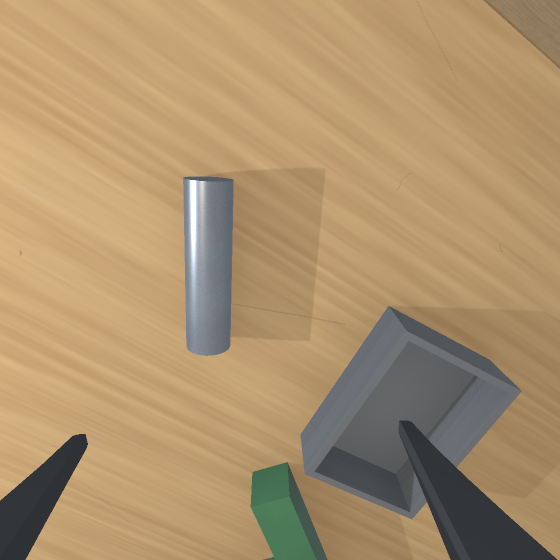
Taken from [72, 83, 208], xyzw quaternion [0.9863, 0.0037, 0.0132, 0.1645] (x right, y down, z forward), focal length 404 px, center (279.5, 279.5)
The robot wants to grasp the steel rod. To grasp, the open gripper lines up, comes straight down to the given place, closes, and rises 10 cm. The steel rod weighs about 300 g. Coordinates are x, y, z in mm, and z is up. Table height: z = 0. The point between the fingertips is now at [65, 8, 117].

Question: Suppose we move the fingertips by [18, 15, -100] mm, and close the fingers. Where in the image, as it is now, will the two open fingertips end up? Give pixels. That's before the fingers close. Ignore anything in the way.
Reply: [205, 272] and [376, 265]

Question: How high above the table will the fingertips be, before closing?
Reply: 17 mm

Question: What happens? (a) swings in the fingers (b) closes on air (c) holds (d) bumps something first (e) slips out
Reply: d

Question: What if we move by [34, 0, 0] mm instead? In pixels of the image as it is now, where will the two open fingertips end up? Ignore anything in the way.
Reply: [214, 439] and [522, 426]

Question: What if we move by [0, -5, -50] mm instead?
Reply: [143, 361] and [358, 352]

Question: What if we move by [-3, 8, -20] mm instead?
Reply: [100, 372] and [373, 361]
